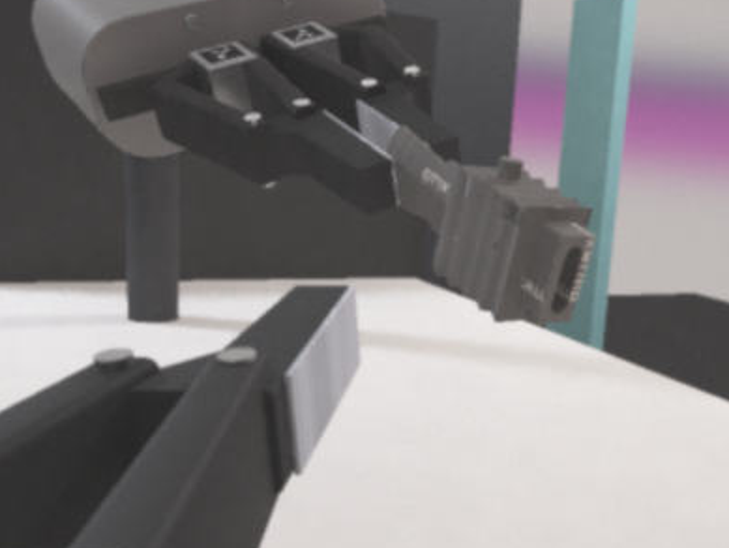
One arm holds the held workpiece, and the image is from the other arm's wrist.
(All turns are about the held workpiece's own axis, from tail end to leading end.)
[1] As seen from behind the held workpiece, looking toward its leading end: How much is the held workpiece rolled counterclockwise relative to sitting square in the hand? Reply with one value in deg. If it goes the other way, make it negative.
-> +21
